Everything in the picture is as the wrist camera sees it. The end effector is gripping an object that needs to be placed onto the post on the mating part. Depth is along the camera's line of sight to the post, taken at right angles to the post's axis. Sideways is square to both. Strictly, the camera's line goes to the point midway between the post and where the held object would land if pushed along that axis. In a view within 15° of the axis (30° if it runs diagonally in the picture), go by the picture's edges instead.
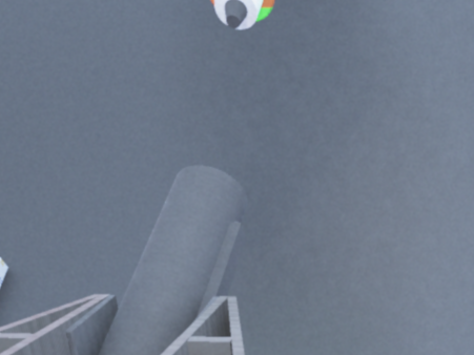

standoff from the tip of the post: 0.0656 m
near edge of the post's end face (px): [234, 15]
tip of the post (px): [233, 21]
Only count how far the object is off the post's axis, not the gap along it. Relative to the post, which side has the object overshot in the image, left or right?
Right
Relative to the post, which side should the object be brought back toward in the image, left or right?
Left
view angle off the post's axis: 35.7 degrees
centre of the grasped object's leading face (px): [212, 191]
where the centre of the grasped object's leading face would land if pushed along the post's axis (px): [249, 21]
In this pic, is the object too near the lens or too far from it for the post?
Too near
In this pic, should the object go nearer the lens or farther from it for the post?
Farther
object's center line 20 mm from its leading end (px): [186, 258]
